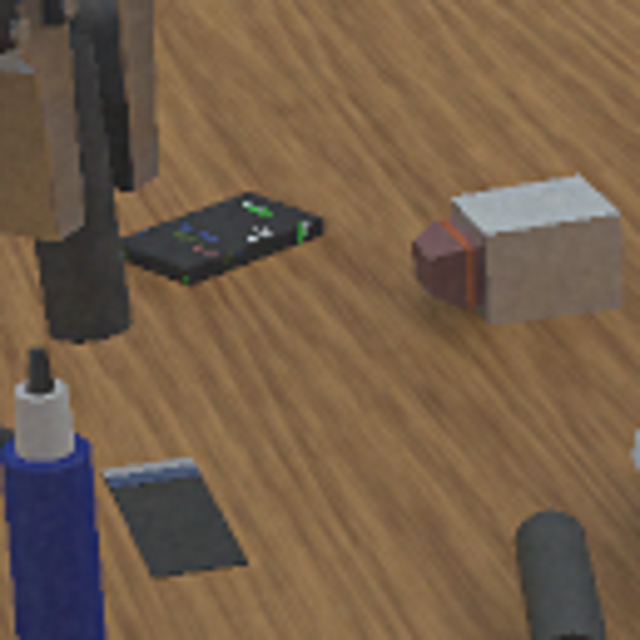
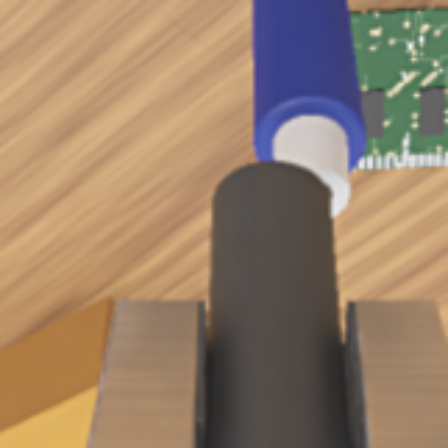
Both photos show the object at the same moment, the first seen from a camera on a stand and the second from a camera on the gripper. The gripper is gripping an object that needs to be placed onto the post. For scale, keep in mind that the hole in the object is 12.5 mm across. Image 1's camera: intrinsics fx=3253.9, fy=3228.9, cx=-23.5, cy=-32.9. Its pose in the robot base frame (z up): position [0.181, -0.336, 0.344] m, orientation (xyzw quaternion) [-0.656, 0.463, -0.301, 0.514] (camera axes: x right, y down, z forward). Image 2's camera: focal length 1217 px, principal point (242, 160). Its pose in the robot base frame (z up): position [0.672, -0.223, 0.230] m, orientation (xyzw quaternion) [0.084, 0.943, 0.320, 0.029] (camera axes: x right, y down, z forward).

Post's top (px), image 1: (37, 349)
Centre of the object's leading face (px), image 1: (90, 327)
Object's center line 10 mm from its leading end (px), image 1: (82, 276)
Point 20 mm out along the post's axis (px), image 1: (28, 248)
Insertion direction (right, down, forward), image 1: [0.08, 0.95, 0.29]
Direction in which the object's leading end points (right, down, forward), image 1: [0.15, 0.96, 0.25]
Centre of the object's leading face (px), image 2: (271, 202)
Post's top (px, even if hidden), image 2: (316, 232)
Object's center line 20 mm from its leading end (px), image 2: (274, 319)
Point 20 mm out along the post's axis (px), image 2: (324, 338)
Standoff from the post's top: 3.1 mm
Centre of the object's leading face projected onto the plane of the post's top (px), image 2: (271, 188)
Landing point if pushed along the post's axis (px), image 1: (91, 343)
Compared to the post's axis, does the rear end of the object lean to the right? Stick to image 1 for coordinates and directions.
No
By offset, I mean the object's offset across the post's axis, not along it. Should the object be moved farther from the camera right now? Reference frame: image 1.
No
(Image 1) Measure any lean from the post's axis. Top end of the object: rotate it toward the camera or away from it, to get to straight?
Toward
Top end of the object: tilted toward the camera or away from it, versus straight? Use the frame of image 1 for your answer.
Away
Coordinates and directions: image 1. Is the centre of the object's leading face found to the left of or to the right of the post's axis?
Right
